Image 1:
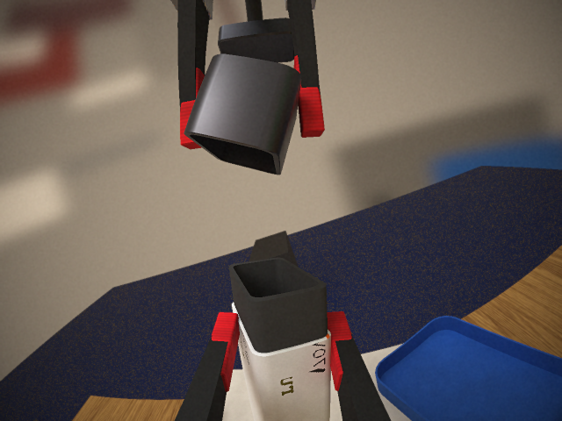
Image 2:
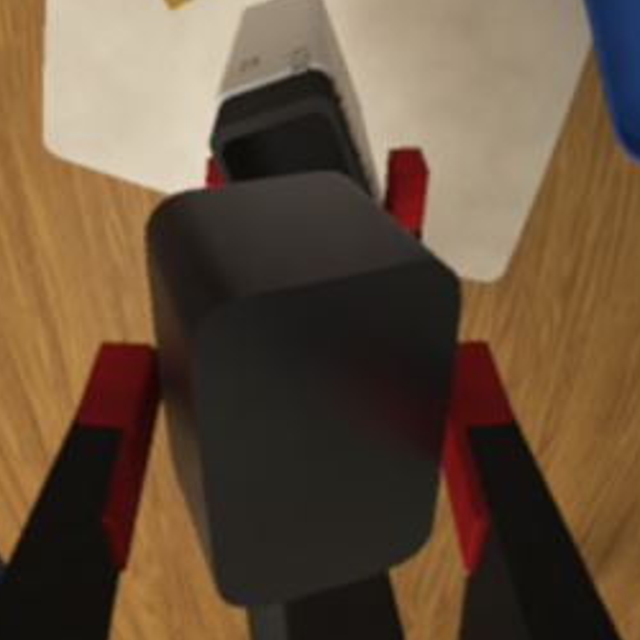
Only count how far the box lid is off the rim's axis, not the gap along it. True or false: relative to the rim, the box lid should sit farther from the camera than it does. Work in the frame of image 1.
False

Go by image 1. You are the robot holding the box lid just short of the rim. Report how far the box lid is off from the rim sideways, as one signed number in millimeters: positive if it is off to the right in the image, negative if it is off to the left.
-7.9 mm

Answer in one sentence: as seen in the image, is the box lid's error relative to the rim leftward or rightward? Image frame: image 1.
Its error is leftward.

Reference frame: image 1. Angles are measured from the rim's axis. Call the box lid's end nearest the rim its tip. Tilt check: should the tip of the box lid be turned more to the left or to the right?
right

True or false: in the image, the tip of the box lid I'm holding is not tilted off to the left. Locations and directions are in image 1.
False
